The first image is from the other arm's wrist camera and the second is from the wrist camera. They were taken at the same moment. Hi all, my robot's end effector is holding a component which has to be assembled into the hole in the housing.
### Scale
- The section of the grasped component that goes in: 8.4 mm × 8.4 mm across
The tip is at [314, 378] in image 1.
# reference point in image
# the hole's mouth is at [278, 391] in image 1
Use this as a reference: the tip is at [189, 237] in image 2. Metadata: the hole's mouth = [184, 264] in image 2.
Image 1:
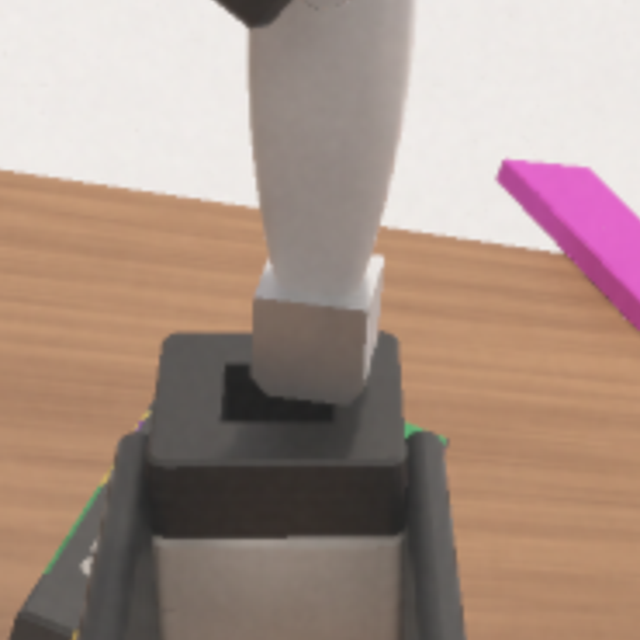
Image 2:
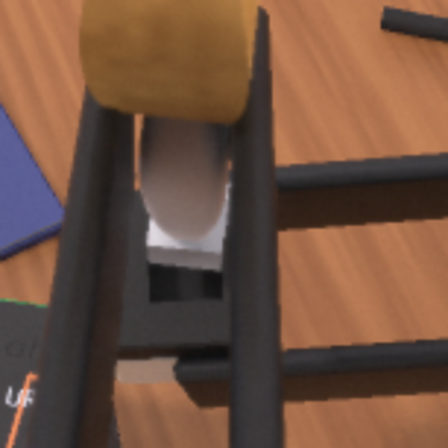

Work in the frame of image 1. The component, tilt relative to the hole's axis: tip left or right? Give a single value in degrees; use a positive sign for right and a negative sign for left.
-3
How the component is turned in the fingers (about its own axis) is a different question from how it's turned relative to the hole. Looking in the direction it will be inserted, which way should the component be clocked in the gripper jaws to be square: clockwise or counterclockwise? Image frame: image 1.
Counterclockwise
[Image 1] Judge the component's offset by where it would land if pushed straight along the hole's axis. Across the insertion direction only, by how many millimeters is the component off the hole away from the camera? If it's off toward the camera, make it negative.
-1 mm
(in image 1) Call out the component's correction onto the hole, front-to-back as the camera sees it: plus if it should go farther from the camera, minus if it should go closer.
+1 mm
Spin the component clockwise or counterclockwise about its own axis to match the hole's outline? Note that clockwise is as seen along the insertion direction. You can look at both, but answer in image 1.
counterclockwise
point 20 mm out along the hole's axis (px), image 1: [272, 154]
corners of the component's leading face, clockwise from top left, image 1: [282, 353], [361, 363], [349, 405], [267, 395]
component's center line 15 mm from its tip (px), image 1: [323, 202]
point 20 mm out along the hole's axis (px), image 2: [181, 219]
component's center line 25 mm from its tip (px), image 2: [186, 164]
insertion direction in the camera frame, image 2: [0.00, 0.37, 0.93]
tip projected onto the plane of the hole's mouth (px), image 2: [189, 241]
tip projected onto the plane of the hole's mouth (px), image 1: [315, 396]
